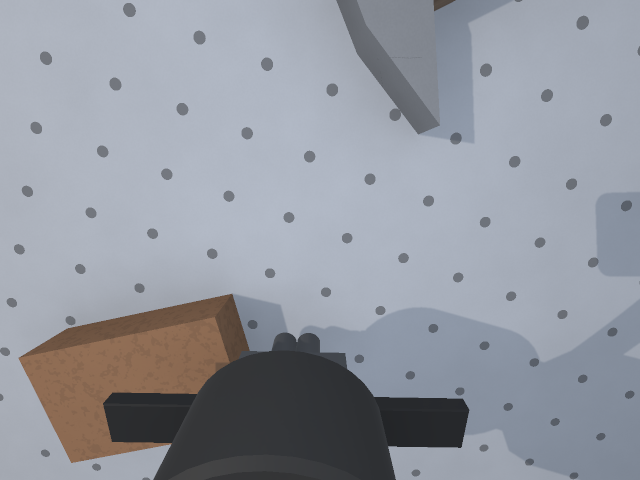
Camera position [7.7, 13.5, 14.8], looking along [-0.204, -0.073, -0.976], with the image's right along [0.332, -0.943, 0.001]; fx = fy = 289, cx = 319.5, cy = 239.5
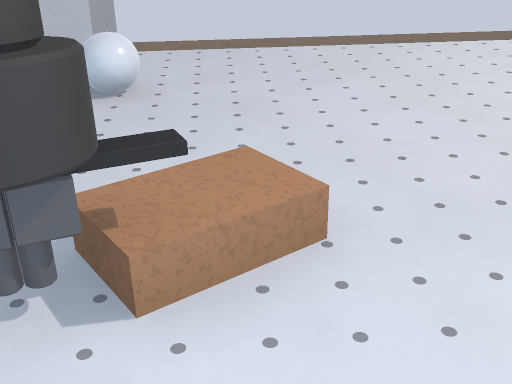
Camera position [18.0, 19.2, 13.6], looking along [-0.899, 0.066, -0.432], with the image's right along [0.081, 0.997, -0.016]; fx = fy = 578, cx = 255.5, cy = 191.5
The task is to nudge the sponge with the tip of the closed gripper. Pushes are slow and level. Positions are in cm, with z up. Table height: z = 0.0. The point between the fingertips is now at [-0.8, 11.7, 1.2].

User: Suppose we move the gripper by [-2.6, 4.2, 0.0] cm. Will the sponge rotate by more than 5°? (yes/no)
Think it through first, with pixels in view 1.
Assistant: The push goes from [297, 343] to [206, 361].
In view 1, it goes mostly left.
The center of mass is at [154, 375].
The push's line passes through the center of mass.
Pushing left, through the center of mass, slides it with almost no turn.
Answer: no
